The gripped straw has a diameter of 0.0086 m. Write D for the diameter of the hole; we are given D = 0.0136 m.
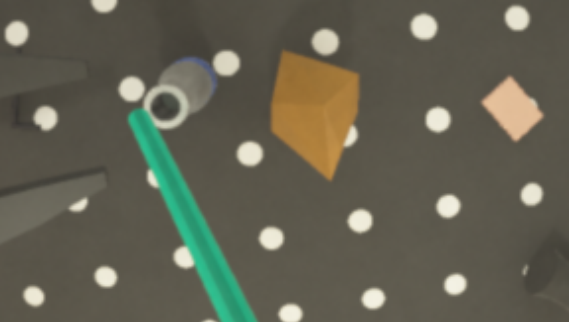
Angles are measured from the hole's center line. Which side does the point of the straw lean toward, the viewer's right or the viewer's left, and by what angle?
The viewer's left, 23°
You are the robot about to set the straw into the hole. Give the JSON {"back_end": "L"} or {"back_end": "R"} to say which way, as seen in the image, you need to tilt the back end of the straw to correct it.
{"back_end": "L"}
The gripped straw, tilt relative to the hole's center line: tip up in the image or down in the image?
up
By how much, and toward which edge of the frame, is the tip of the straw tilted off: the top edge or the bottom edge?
19° toward the top edge
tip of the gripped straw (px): [139, 117]
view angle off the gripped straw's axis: 32 deg
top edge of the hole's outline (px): [164, 92]
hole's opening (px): [165, 107]
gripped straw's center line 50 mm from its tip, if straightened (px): [106, 149]
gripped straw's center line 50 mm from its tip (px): [173, 187]
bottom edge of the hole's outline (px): [166, 121]
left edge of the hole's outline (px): [150, 108]
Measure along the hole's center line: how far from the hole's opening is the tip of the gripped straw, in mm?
Can't tell exactly from nearly end-on: roughly 16 to 44 mm. A side view would help.
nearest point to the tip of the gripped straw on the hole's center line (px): [153, 119]
